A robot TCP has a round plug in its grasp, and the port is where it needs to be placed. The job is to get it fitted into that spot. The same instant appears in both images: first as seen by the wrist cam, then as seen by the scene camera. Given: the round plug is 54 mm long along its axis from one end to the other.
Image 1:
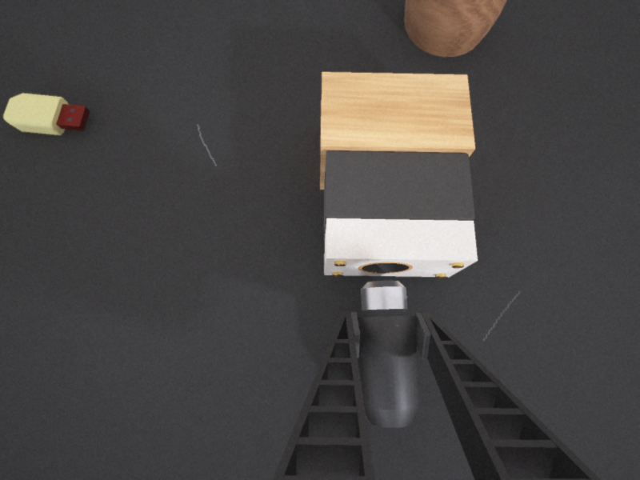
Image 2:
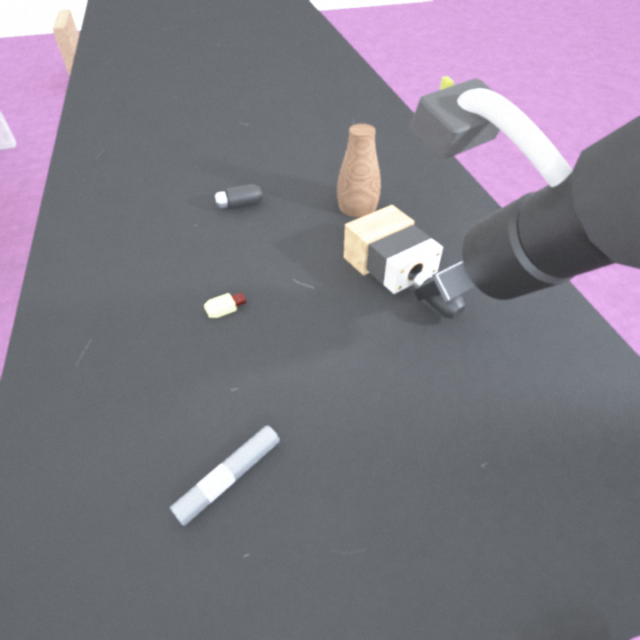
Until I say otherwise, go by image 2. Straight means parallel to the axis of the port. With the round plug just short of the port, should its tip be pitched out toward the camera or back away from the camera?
Back away from the camera
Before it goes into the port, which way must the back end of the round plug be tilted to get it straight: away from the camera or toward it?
The back end must be tilted 5° toward the camera.
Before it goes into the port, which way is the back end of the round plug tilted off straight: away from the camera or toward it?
The back end is tilted 5° away from the camera.
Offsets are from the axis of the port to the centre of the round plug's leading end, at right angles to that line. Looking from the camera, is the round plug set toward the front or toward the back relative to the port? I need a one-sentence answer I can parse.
It is set toward the back.
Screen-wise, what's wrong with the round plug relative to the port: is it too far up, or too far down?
It's too far down on the screen.
